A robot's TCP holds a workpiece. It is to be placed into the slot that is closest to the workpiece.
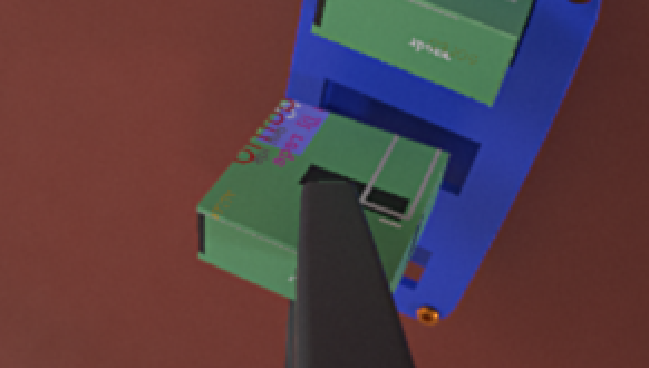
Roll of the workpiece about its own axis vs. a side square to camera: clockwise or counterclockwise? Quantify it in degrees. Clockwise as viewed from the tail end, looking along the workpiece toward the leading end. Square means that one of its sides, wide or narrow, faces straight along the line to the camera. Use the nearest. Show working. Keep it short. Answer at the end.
Across its leading end, its midline runs from [286, 123] to [439, 177]
Square to the camera, that would run from [290, 107] to [432, 192]
So it's rolled about 15° counterclockwise
Answer: Counterclockwise, 15°

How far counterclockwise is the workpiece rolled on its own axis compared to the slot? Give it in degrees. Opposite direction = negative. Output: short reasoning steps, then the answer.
Across its leading end, its midline runs from [286, 123] to [439, 177]
Matched to the slot, that would run from [287, 118] to [438, 181]
So it's rolled about 4° counterclockwise
Answer: 4

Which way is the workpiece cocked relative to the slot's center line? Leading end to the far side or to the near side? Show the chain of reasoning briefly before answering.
Leading end at [361, 149]
30 mm back along its center line: [302, 246]
If it were straight, that would be at [298, 240]
The difference has a component of 3.1 px to the far side
At about 3.45 px/mm, that's 3.1 / 3.45 = 0.9 mm
Its tail end leans asin(0.9 / 30) = 2° that way, so its leading end points to the near side
Answer: Near side

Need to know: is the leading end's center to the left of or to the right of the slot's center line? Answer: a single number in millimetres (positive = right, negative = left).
-4.4

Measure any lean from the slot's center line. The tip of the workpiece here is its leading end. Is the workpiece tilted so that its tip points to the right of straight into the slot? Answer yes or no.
no

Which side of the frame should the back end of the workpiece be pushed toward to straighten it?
Left

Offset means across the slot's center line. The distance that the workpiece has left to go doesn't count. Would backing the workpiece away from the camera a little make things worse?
No
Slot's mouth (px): [393, 137]
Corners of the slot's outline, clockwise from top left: [324, 77], [481, 143], [458, 196], [312, 131]
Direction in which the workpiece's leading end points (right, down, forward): [0.50, -0.51, 0.70]
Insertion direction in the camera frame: [0.53, -0.46, 0.71]
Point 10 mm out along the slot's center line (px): [377, 162]
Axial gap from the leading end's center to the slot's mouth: 11.9 mm
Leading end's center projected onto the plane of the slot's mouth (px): [381, 120]
